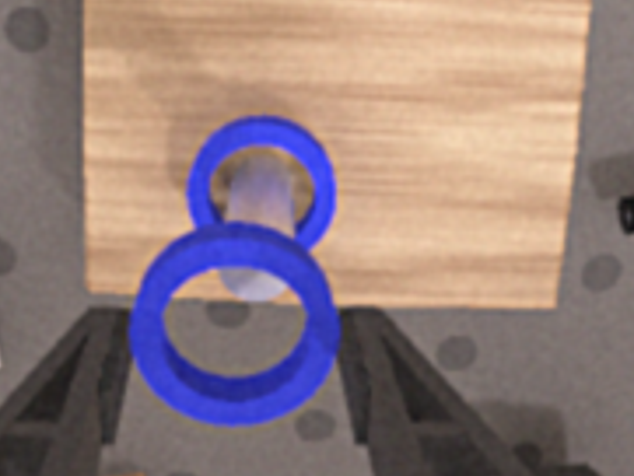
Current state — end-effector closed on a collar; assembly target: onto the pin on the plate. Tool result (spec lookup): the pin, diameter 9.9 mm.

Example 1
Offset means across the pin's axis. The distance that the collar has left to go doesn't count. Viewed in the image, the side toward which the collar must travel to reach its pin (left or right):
Right
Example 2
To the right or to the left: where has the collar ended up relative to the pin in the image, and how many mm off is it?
To the left, 2 mm
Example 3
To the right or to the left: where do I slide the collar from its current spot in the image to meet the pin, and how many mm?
To the right, 2 mm
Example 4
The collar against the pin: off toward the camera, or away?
away
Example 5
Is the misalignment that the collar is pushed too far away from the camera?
Yes
